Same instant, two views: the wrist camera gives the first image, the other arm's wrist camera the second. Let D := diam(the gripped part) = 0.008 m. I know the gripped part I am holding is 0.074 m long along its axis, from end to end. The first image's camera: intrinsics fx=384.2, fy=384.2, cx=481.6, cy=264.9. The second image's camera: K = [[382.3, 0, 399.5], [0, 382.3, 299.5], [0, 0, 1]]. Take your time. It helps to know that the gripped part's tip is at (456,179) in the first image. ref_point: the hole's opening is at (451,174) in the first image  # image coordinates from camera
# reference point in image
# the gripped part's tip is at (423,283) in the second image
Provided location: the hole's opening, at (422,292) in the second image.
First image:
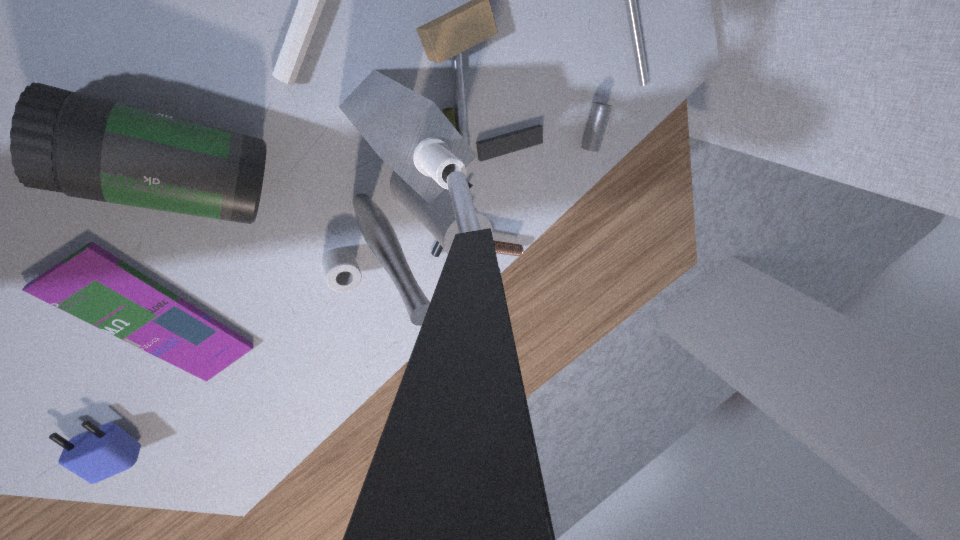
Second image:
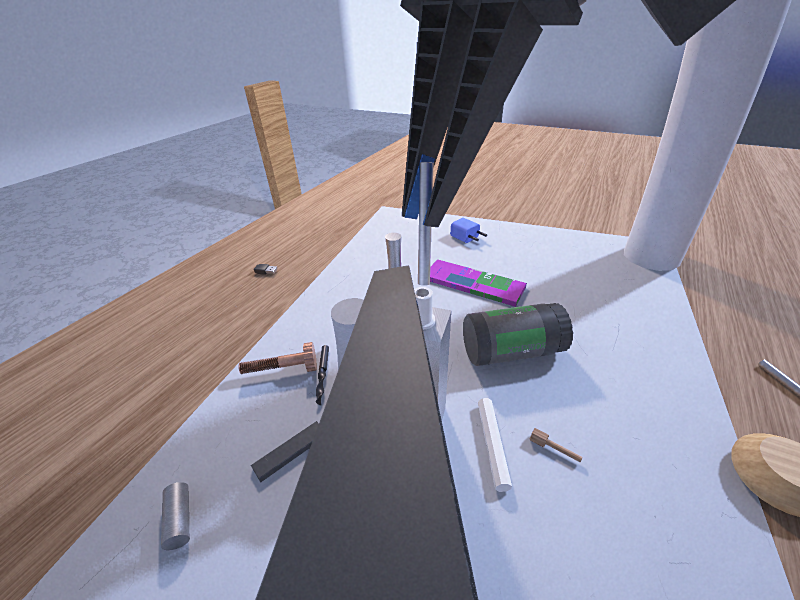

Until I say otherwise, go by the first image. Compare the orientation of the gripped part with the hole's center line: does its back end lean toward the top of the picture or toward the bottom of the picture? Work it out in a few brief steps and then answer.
Tip at (456,179)
20 mm back along its center line: (464,212)
If it were straight, that would be at (477,197)
The difference has a component of 13.6 px toward the bottom of the picture
At about 2.47 px/mm, that's 13.6 / 2.47 = 5.5 mm
Its back end leans asin(5.5 / 20) = 16° that way, so its tip points toward the top of the picture
Answer: Down

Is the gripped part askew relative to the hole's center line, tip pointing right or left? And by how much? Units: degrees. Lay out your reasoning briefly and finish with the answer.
Tip at (456,179)
20 mm back along its center line: (464,212)
If it were straight, that would be at (477,197)
The difference has a component of 11.6 px left
At about 2.5 px/mm, that's 11.6 / 2.5 = 4.6 mm
Its back end leans asin(4.6 / 20) = 13° that way, so its tip points right
Answer: 13° right

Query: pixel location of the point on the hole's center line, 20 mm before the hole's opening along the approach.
(471,191)

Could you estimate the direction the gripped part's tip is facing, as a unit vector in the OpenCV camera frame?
[-0.20, -0.76, 0.62]

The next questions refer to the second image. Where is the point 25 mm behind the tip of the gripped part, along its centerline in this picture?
(424,245)

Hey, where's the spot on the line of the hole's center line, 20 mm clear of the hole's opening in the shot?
(422,267)

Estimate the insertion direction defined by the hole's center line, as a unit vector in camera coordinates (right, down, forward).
[0.04, 0.79, 0.62]

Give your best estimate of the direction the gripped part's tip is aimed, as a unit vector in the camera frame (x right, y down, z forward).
[-0.01, 0.96, 0.30]

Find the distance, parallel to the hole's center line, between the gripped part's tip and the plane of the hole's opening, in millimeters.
7.0 mm

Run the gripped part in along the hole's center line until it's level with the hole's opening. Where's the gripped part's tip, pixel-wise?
(423,292)

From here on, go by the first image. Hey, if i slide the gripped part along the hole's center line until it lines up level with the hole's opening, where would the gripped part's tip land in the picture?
(449,173)
